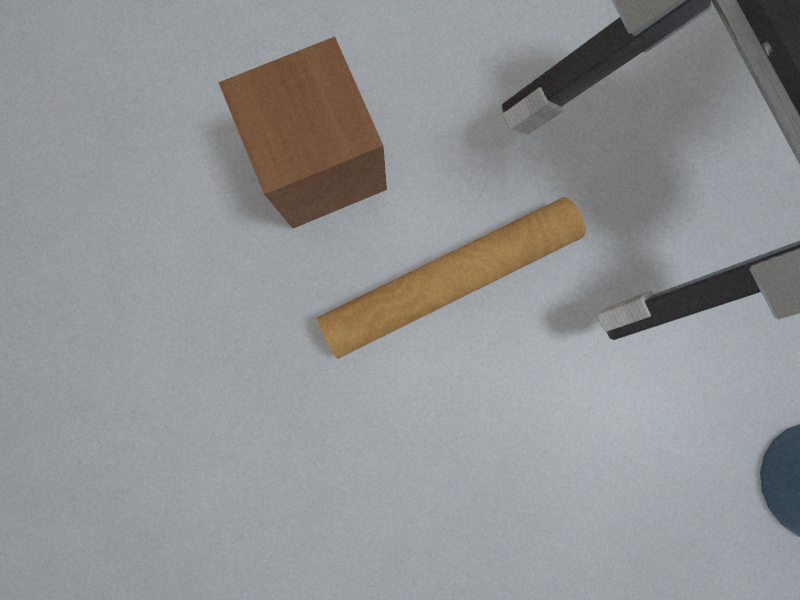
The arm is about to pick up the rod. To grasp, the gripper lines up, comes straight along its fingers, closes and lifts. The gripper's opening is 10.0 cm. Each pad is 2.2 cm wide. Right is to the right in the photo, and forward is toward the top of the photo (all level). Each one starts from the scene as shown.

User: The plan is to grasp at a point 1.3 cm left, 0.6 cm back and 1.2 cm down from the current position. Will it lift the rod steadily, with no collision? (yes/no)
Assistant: yes

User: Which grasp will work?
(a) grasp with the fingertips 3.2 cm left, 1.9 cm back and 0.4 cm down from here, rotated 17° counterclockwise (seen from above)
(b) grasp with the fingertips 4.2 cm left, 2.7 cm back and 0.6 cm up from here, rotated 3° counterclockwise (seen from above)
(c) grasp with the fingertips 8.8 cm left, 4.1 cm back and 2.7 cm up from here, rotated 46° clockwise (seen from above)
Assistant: (a)

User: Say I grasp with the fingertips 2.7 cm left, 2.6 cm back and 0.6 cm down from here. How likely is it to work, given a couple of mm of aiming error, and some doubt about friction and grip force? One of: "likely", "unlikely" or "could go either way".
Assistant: likely

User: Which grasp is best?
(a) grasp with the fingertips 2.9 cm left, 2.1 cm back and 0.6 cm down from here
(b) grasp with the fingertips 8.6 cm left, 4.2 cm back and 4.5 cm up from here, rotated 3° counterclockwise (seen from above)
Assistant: (a)

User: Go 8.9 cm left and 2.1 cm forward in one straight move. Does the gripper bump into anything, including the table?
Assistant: Yes

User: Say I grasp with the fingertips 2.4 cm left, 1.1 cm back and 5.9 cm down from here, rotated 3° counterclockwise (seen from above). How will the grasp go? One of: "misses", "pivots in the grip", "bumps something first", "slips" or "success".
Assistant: bumps something first
